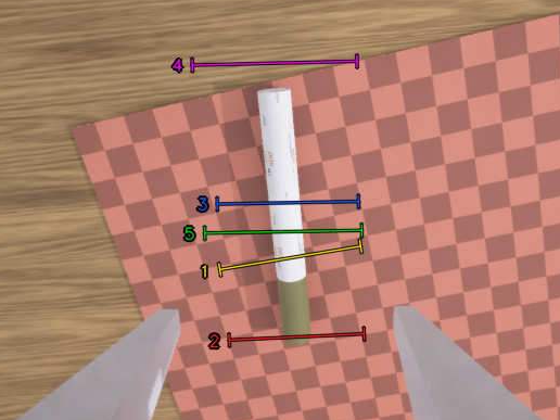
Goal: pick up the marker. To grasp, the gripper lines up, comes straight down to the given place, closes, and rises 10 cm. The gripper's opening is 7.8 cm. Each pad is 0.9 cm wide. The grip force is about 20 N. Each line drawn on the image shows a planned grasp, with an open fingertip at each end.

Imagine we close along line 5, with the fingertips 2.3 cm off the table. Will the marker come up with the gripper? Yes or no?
No
